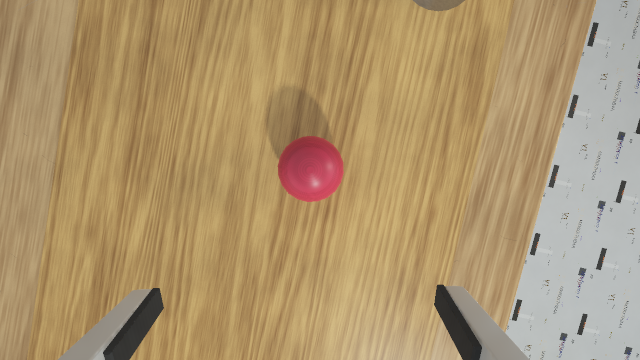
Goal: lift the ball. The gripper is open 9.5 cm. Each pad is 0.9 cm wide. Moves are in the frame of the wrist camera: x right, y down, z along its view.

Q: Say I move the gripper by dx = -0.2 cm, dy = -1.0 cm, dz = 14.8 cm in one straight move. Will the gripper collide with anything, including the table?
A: Yes

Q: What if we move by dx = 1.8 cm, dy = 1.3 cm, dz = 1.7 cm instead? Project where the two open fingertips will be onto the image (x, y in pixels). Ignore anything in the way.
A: (229, 313) and (463, 310)

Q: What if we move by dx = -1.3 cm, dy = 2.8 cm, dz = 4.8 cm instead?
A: (186, 314) and (374, 312)

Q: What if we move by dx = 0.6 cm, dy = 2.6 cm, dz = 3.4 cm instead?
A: (214, 325) and (419, 322)

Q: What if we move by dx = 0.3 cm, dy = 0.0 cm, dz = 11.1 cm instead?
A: (248, 236) and (380, 235)

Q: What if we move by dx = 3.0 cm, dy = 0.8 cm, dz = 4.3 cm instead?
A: (269, 279) and (461, 277)

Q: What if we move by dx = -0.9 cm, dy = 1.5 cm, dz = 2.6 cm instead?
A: (172, 308) and (390, 305)

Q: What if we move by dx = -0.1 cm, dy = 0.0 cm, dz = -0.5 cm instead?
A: (152, 303) and (438, 299)
